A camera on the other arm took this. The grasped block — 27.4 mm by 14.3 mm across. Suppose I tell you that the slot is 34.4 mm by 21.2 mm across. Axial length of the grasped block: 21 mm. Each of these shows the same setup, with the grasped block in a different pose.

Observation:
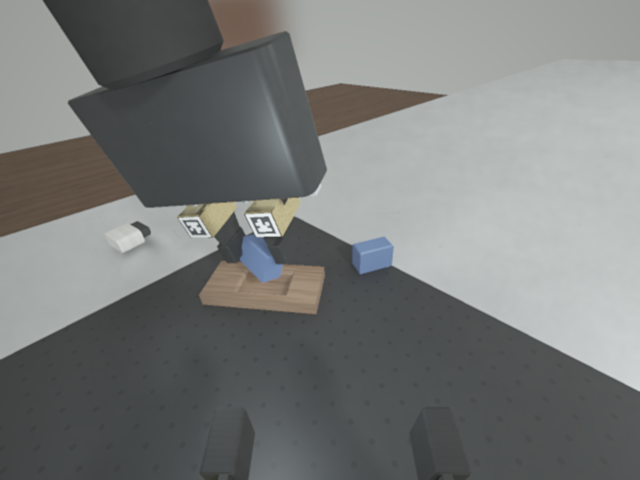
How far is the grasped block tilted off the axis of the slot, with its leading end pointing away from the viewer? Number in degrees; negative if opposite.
-1

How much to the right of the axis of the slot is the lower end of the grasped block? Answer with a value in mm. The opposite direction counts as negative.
-2.1

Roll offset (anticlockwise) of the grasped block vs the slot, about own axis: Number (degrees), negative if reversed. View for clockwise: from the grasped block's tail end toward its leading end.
-37

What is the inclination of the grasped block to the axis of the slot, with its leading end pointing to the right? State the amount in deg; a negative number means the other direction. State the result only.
-19
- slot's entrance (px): (265, 281)
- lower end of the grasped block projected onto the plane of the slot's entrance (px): (262, 285)
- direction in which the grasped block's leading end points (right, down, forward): [-0.25, 0.85, 0.46]

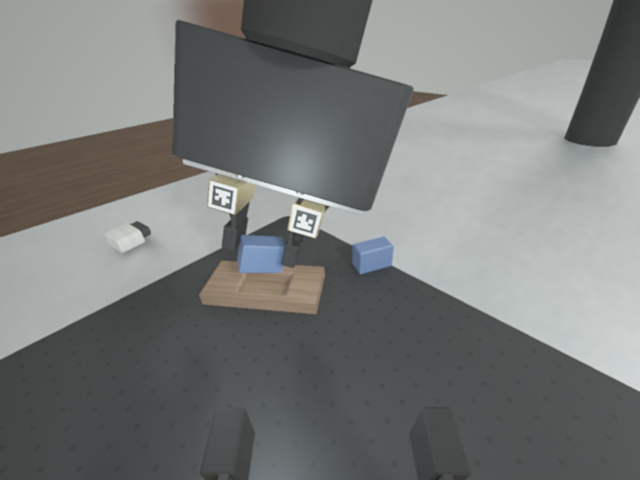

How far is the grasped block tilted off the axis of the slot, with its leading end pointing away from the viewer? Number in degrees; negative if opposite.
-2

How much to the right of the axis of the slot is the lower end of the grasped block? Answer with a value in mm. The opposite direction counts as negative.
-1.9

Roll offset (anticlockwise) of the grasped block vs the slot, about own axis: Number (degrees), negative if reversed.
28

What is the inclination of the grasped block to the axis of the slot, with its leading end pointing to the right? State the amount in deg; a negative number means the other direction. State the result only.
-18
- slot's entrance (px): (265, 281)
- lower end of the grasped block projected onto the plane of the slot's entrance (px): (263, 287)
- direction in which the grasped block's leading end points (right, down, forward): [-0.24, 0.86, 0.45]

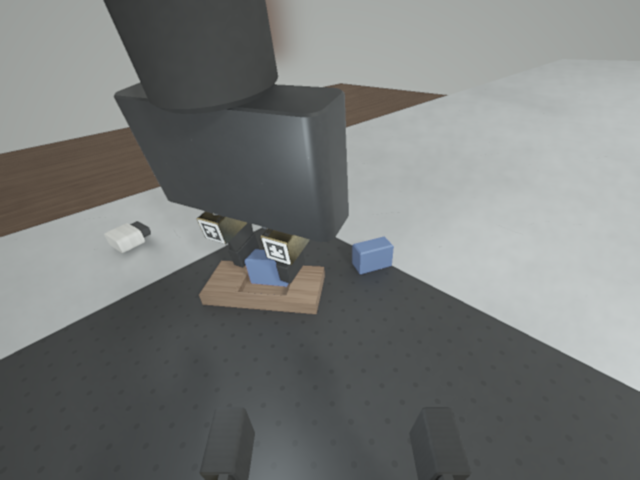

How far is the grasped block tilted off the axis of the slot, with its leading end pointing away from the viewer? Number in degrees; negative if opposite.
-8

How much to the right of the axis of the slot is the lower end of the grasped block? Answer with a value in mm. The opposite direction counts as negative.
6.0

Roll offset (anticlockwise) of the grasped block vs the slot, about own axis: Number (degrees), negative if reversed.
-8

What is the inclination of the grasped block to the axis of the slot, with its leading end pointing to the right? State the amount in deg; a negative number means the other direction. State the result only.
3
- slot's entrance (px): (265, 281)
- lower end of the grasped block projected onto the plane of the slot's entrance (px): (274, 282)
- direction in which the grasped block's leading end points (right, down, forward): [0.13, 0.88, 0.46]

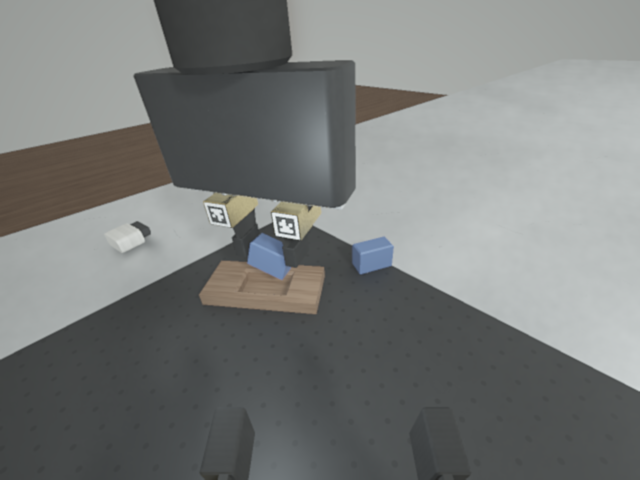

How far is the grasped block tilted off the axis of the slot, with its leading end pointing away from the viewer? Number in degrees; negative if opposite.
7

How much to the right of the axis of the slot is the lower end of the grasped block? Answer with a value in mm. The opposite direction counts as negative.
5.0

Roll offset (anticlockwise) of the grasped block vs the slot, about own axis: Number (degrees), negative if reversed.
-12

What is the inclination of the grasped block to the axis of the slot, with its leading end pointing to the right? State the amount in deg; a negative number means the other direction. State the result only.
-16
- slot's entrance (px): (265, 281)
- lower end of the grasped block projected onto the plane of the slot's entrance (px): (271, 276)
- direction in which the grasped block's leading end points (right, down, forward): [-0.25, 0.77, 0.59]

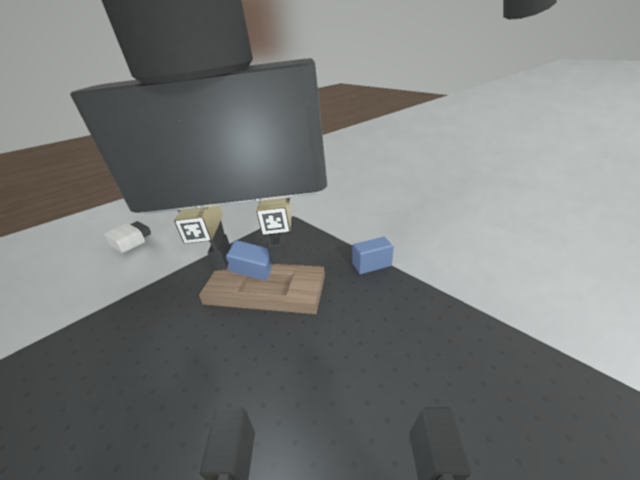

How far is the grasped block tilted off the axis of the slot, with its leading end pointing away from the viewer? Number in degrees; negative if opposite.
18

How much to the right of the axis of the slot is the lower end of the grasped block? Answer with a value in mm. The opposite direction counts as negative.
-7.2

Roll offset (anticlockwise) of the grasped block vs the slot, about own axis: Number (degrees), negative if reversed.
-3

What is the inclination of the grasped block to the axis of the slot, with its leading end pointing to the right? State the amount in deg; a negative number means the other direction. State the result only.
-4
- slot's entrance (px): (265, 281)
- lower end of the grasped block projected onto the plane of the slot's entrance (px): (253, 277)
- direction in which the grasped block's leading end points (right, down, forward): [-0.12, 0.63, 0.77]

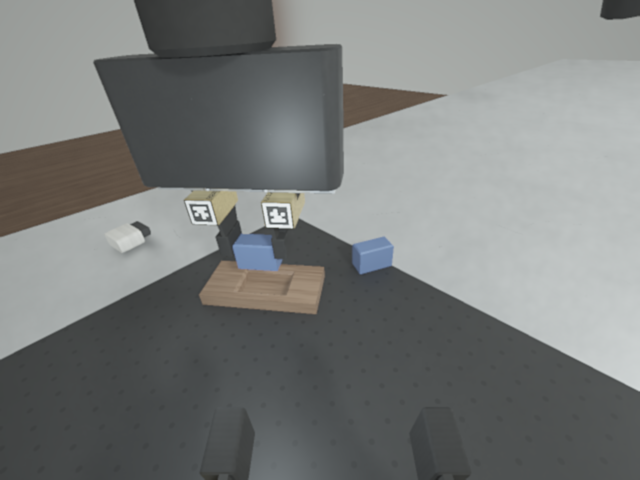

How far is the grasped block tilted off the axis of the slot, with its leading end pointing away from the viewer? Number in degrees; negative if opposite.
0

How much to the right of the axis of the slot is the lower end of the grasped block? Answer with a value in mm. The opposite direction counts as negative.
0.0

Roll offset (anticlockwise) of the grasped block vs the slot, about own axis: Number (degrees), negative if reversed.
0

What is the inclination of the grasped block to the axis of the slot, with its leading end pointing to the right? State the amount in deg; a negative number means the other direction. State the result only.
0
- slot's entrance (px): (265, 281)
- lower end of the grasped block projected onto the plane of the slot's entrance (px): (265, 281)
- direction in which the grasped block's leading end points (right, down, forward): [0.05, 0.82, 0.57]

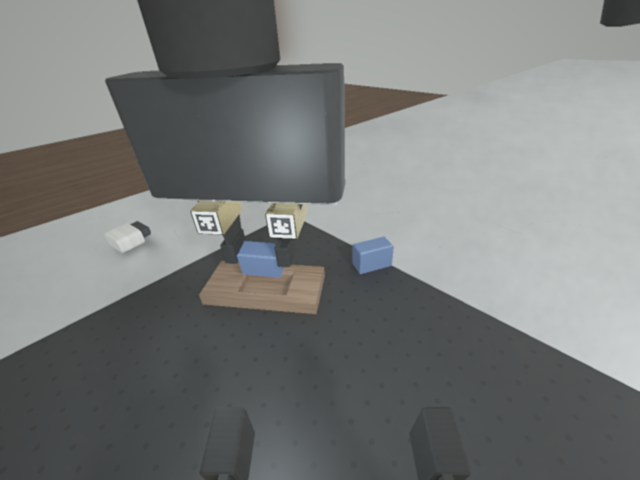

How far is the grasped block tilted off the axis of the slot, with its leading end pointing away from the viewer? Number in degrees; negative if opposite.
8

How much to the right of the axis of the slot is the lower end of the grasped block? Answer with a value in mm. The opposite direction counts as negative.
1.6

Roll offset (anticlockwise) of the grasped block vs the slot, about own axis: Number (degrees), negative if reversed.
0

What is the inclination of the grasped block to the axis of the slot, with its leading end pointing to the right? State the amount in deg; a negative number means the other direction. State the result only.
2
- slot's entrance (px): (265, 281)
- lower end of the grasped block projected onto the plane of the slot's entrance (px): (266, 277)
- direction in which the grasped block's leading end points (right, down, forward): [0.04, 0.73, 0.68]

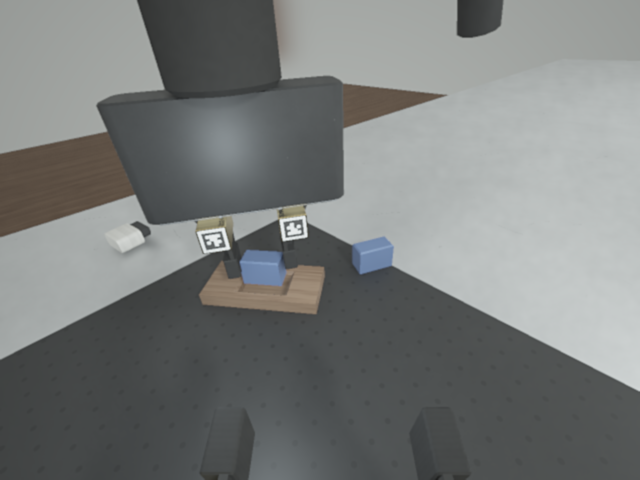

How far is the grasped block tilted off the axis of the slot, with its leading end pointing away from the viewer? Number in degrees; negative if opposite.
0

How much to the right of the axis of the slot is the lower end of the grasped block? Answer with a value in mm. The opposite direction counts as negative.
1.0

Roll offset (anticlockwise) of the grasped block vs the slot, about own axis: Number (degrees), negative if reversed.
0

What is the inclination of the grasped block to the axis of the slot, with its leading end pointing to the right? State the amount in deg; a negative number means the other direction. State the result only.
0
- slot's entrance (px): (265, 281)
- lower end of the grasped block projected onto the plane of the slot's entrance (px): (265, 279)
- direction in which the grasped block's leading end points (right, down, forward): [0.05, 0.82, 0.57]
